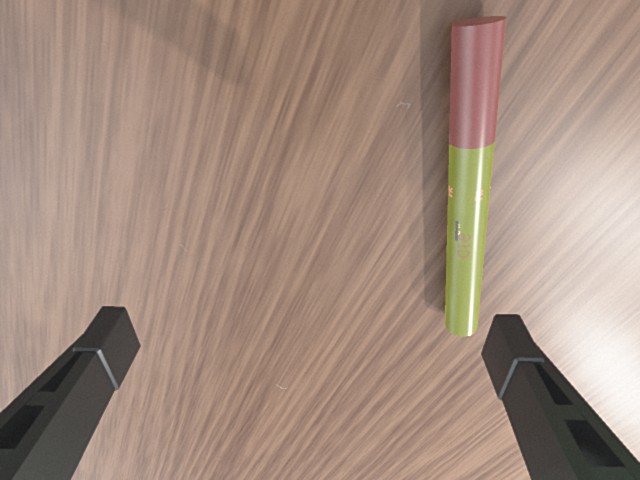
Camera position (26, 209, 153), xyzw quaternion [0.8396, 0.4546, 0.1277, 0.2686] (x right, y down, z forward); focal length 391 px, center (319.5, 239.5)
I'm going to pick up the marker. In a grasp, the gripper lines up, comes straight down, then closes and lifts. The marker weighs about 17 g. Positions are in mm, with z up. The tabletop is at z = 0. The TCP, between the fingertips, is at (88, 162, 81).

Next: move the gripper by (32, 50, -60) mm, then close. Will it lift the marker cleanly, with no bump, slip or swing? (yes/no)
no

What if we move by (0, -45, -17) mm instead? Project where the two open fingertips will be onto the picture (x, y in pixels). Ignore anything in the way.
(66, 338) and (338, 343)

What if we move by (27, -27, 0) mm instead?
(143, 408) and (433, 416)
